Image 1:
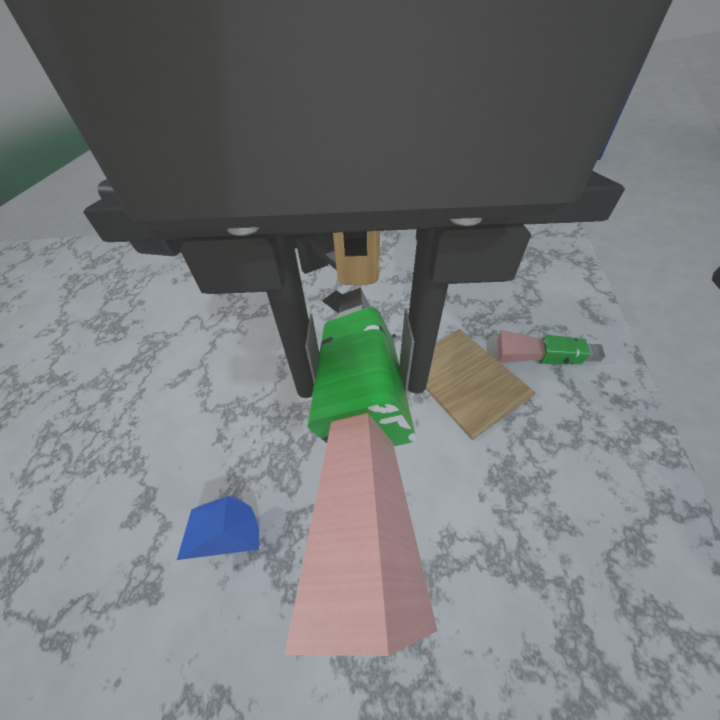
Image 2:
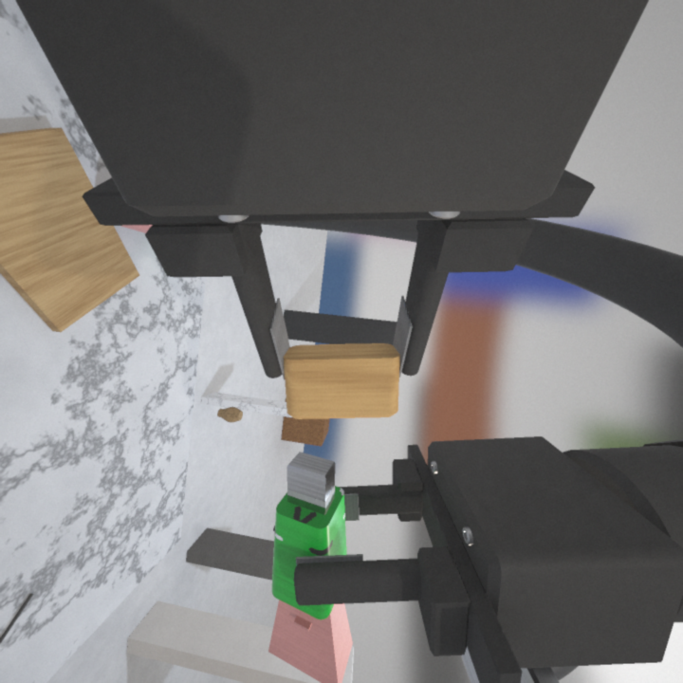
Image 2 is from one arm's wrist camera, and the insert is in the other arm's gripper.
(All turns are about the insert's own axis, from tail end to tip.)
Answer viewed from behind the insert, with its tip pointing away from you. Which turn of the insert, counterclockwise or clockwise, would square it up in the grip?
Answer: clockwise
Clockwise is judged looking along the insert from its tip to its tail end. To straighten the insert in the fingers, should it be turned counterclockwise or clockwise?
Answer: counterclockwise
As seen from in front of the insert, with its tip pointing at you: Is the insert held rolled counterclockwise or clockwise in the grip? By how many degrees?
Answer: clockwise, 21 deg
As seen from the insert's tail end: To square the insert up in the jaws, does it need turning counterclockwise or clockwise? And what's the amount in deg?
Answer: clockwise, 21 deg
